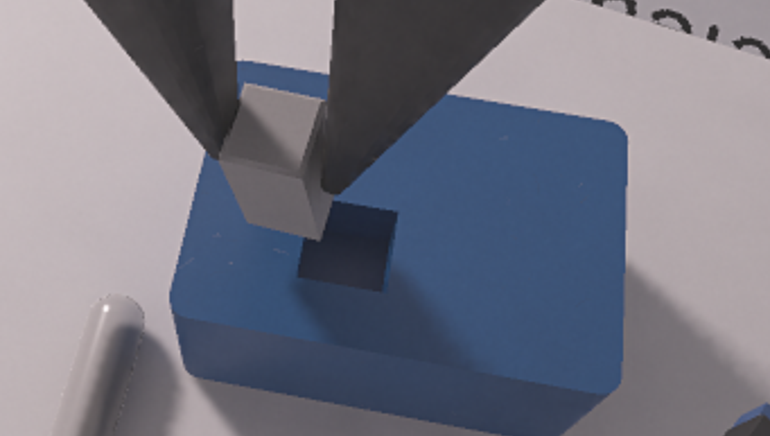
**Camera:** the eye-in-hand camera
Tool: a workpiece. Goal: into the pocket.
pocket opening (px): [348, 243]
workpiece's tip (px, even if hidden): [295, 198]
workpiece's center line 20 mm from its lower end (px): [282, 160]
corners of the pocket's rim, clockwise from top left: [311, 196], [398, 211], [386, 293], [296, 276]
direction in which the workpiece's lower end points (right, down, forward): [0.13, 0.38, 0.91]
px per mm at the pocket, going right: 4.6
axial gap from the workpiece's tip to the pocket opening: 9.9 mm
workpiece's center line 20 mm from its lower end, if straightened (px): [298, 152]
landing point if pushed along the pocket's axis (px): [293, 218]
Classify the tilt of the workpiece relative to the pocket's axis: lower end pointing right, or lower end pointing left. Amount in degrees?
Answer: 8.1° right
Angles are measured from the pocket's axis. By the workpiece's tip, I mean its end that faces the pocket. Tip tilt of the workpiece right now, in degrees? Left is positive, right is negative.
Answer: -8.1°
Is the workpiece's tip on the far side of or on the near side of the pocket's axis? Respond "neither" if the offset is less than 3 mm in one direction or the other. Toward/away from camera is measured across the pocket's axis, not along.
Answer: far side
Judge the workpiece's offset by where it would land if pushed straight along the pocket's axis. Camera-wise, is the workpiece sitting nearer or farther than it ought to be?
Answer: farther
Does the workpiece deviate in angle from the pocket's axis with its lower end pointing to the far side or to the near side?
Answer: far side
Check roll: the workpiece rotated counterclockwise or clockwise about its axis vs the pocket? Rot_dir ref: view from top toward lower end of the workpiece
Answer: clockwise
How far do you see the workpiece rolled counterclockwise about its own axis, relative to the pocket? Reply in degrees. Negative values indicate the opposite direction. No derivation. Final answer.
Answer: -7.0
